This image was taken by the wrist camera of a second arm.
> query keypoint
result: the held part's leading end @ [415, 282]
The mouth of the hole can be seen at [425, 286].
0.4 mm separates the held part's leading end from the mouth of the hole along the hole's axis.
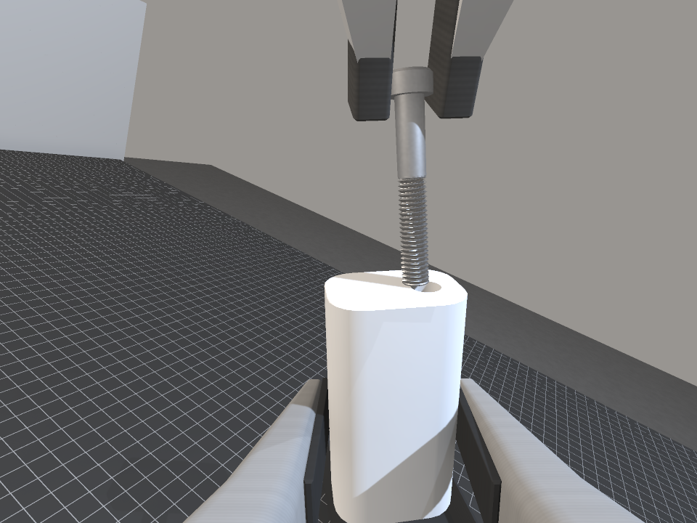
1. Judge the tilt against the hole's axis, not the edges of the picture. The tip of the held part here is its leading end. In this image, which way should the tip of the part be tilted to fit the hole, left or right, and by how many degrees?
Left, 4.0 degrees
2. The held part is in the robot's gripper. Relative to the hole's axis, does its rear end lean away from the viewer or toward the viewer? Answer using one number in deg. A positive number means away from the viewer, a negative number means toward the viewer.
3.3
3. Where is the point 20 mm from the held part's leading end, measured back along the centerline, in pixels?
[412, 189]
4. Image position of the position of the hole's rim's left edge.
[410, 285]
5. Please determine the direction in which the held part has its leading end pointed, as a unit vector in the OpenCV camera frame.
[0.07, 0.97, 0.24]
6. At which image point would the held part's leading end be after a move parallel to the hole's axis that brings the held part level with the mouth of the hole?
[415, 284]
